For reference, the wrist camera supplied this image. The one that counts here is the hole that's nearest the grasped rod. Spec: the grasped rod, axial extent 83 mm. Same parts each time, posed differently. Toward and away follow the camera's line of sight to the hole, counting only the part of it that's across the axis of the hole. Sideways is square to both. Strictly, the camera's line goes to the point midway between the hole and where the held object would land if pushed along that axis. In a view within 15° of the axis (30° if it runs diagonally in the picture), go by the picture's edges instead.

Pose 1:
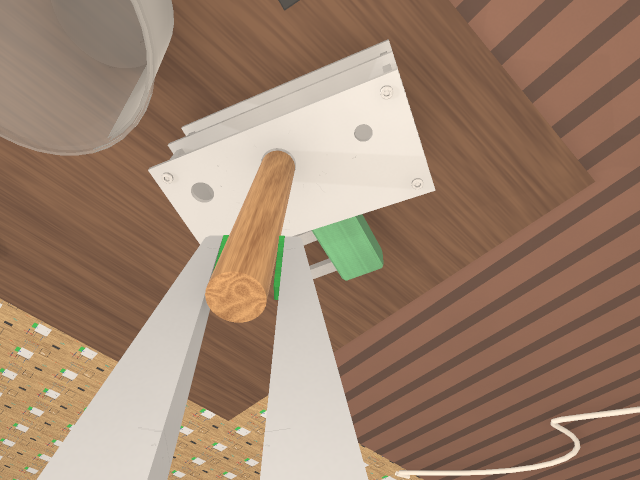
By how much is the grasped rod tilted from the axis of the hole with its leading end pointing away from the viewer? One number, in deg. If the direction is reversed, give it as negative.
+9
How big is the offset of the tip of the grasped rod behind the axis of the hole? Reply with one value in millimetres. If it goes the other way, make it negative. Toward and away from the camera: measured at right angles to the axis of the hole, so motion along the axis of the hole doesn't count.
0
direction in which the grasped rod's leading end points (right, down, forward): [0.02, -0.46, 0.89]

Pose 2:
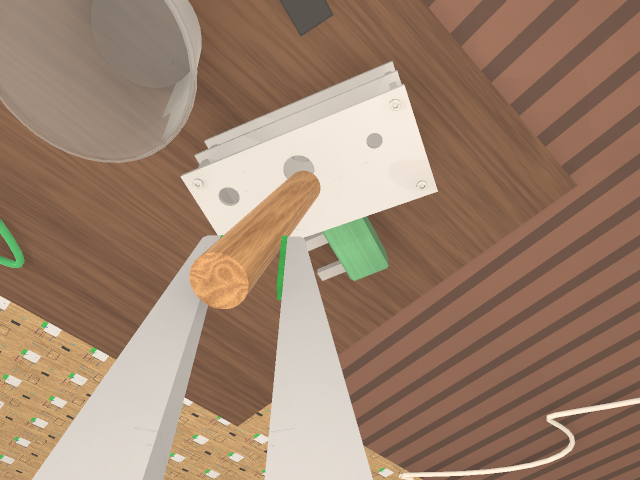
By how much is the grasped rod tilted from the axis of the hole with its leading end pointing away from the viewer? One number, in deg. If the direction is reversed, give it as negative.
+12
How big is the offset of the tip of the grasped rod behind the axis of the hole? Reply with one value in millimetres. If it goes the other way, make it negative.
-3
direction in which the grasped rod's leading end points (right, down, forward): [0.17, -0.34, 0.93]

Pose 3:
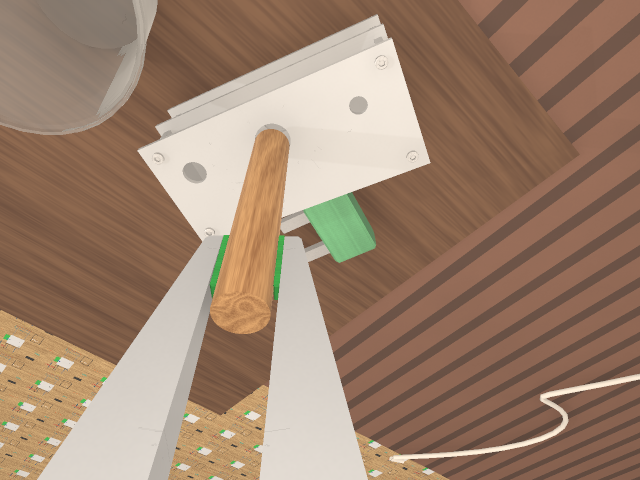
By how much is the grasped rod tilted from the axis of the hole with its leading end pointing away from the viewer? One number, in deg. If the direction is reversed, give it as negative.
0
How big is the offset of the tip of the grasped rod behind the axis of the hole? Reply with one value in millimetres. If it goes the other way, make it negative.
0
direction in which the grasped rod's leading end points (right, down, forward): [-0.01, -0.59, 0.81]

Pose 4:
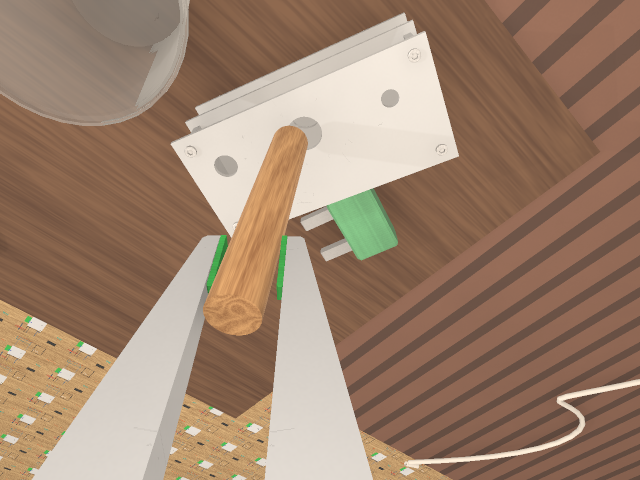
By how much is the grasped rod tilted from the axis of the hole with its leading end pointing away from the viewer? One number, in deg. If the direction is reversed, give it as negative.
-4
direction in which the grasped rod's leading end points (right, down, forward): [0.09, -0.60, 0.79]

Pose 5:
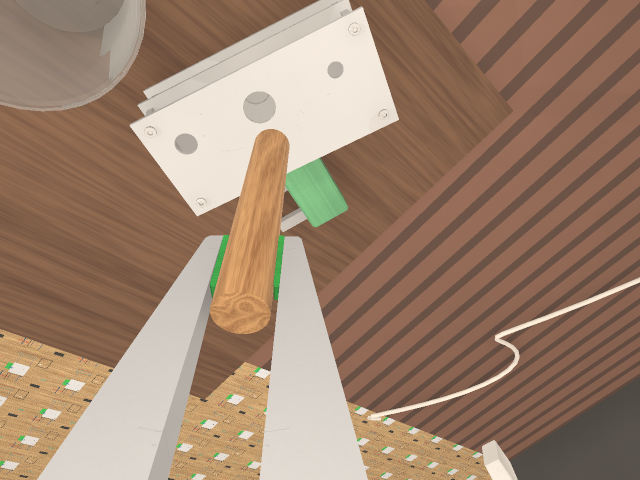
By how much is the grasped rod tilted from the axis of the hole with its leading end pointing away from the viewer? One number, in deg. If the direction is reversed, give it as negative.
+2
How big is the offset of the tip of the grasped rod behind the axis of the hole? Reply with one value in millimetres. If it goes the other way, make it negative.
+5
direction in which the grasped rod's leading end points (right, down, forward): [-0.01, -0.59, 0.81]

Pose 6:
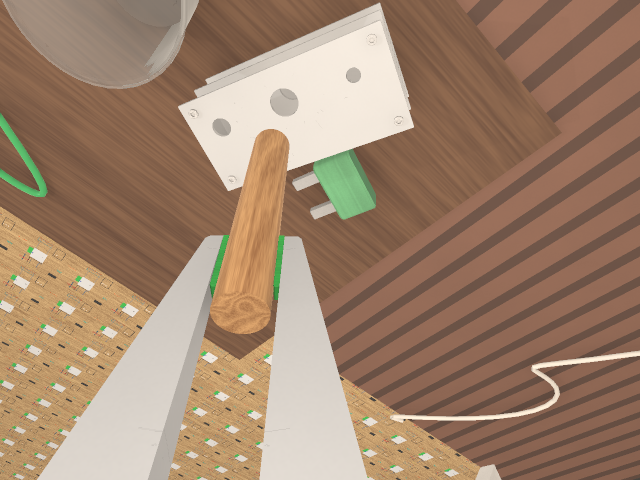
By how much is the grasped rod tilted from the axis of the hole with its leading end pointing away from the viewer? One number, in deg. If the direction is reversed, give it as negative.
+3
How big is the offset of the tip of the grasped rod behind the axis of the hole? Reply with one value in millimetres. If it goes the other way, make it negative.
-4
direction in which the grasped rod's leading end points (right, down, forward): [-0.01, -0.59, 0.81]

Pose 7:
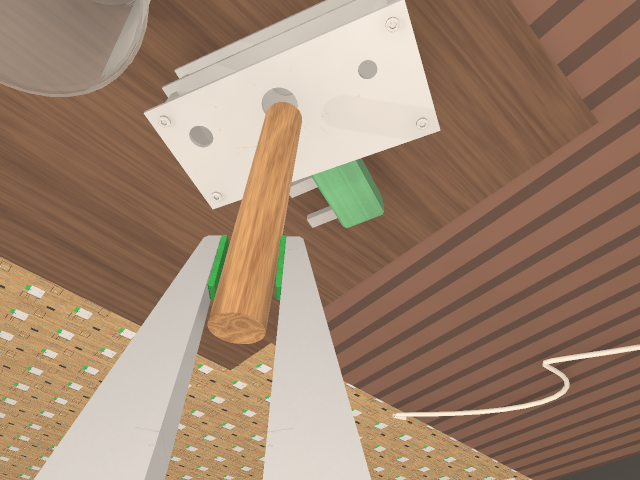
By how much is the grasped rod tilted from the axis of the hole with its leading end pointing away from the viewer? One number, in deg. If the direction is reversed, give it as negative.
-6
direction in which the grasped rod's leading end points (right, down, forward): [0.07, -0.73, 0.69]

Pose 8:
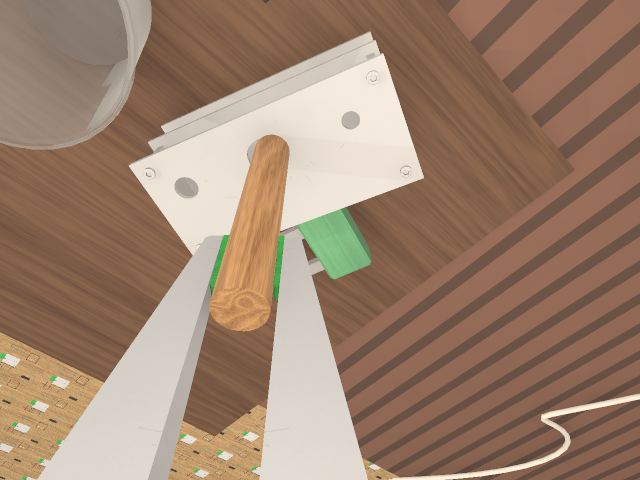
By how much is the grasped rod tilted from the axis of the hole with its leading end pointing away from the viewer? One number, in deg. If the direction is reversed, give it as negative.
0
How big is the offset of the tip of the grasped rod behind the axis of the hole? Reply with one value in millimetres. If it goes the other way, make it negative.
-2
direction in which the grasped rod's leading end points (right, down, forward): [-0.01, -0.55, 0.83]
